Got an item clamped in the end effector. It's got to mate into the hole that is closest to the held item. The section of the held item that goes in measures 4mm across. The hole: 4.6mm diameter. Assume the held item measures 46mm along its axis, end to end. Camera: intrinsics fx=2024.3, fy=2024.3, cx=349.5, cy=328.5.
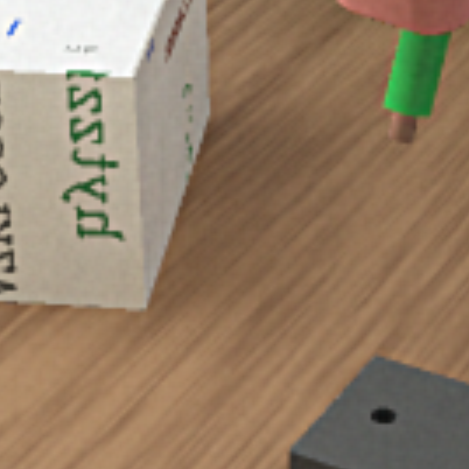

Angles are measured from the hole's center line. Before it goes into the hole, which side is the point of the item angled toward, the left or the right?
It's angled toward the left.
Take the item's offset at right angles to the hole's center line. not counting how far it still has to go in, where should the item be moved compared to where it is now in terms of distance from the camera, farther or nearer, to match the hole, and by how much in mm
nearer, 1.7 mm
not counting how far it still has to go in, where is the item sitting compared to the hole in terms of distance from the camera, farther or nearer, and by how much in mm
farther, 1.7 mm
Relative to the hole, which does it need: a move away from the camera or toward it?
toward
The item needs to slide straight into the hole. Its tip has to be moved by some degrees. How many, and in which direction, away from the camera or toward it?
16 degrees, away from the camera.
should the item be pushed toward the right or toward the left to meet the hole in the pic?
toward the left
